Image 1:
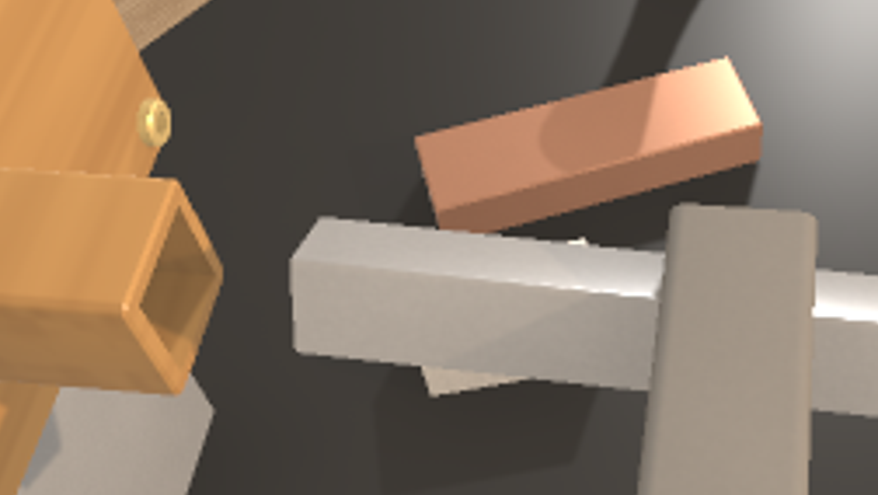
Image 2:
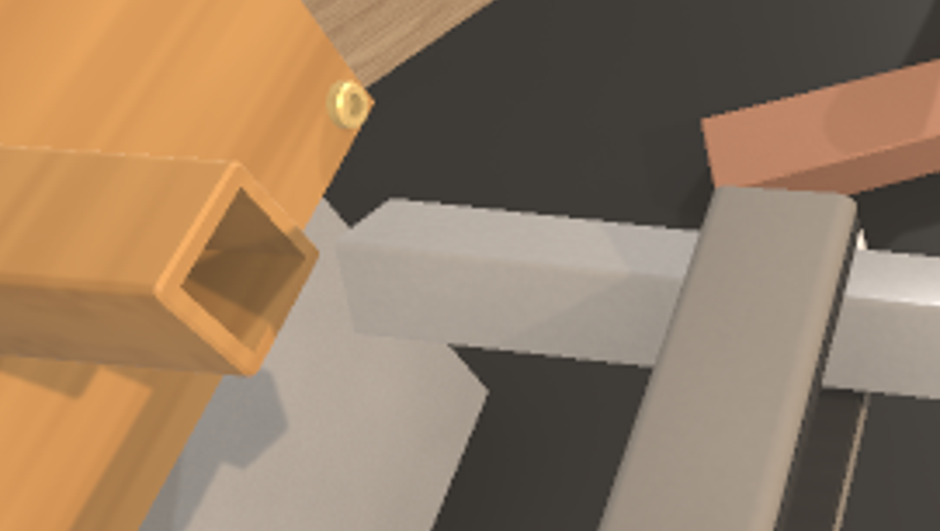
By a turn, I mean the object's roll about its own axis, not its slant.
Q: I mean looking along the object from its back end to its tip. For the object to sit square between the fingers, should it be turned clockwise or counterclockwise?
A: counterclockwise
